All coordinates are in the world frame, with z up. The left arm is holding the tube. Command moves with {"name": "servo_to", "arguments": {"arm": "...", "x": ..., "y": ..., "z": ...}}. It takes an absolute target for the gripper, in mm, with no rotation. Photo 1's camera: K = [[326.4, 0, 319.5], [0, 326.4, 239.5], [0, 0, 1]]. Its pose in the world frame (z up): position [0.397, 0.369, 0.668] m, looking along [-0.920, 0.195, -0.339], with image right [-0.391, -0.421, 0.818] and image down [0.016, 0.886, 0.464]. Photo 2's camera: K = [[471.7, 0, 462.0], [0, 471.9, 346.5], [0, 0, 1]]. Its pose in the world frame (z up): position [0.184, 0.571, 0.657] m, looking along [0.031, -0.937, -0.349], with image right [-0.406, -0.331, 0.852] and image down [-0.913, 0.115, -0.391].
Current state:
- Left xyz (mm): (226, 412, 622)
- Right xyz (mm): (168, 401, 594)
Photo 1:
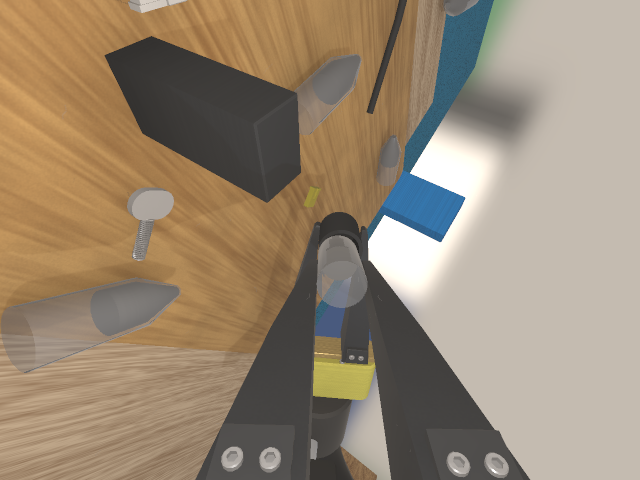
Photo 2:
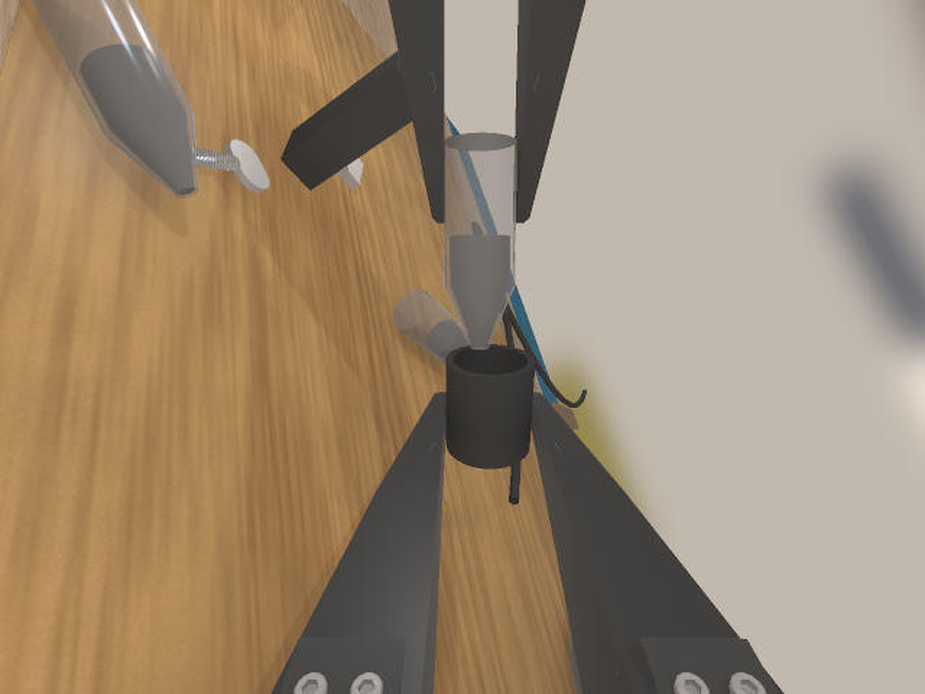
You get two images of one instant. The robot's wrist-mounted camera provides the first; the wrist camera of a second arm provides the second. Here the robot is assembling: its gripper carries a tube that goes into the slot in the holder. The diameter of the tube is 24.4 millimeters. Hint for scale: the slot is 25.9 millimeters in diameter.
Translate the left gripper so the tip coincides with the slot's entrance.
{"name": "servo_to", "arguments": {"arm": "left", "x": 221, "y": 415, "z": 625}}
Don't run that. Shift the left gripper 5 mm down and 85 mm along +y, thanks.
{"name": "servo_to", "arguments": {"arm": "left", "x": 226, "y": 497, "z": 617}}
